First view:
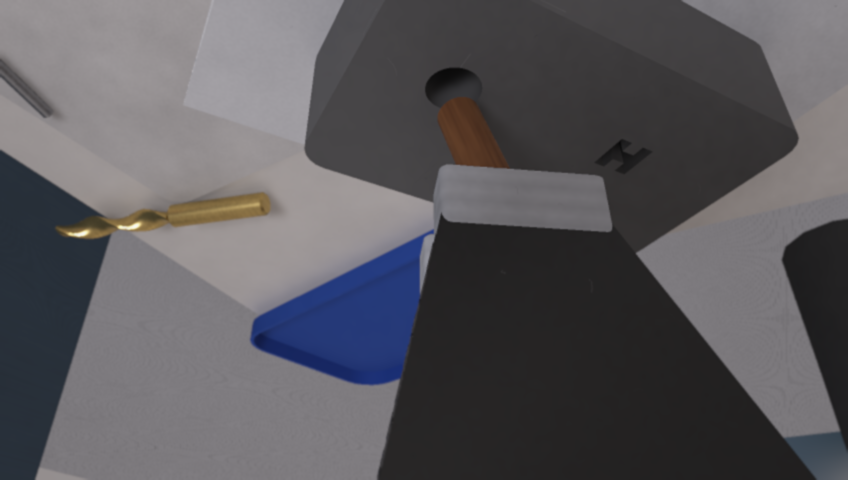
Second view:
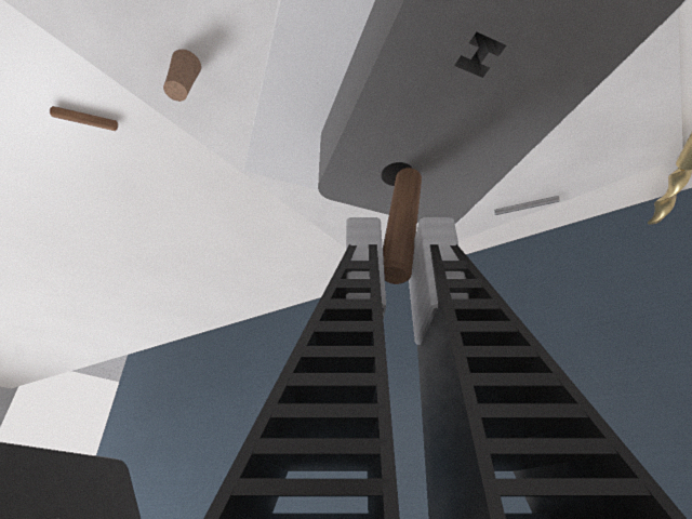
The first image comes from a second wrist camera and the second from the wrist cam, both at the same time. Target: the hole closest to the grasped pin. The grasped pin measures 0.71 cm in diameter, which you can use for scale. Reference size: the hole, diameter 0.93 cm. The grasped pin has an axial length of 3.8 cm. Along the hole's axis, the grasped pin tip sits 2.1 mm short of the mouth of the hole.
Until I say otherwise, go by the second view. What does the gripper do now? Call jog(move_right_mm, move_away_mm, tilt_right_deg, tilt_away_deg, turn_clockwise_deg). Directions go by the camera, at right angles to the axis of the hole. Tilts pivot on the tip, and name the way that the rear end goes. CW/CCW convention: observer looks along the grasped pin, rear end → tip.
jog(-3.1, 0.3, 9, 15, 0)
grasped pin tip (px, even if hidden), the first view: [456, 112]
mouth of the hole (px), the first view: [453, 89]
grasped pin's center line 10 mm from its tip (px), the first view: [474, 149]
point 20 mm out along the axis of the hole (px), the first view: [457, 187]
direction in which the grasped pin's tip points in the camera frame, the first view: [-0.23, -0.72, 0.66]
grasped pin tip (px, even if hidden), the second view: [409, 177]
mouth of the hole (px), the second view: [397, 174]
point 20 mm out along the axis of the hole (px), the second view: [403, 231]
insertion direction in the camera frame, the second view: [0.00, -0.84, 0.54]
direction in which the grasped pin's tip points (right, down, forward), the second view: [0.20, -0.69, 0.69]
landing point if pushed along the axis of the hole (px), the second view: [408, 172]
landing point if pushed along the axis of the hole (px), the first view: [456, 103]
